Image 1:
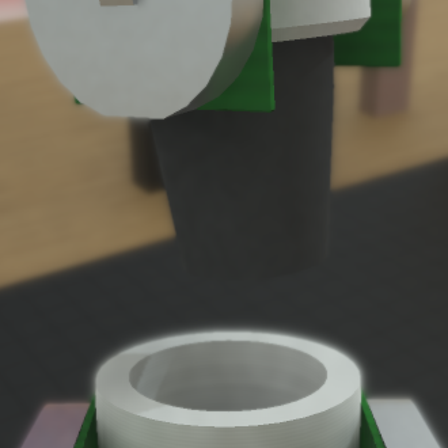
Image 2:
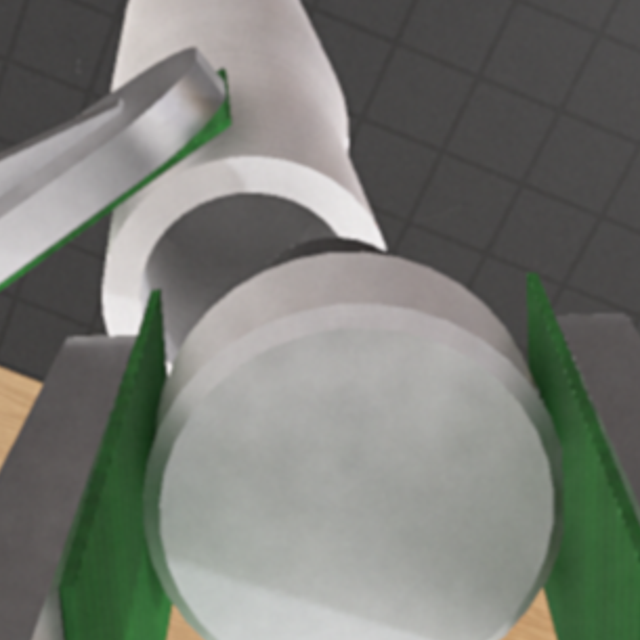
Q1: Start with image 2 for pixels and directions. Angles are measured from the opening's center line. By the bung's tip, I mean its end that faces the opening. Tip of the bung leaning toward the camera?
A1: No
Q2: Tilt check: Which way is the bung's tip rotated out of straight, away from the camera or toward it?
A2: The tip is rotated 4° away from the camera.
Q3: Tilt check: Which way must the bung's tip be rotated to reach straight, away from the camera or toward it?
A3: The tip must be rotated 4° toward the camera.
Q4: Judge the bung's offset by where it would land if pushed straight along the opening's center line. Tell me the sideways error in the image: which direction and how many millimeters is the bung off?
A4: Right, 6.3 mm
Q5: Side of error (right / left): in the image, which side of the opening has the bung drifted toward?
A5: Right
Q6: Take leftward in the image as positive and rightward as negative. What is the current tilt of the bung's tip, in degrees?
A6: -3°
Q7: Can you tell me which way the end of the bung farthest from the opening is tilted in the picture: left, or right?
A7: Left
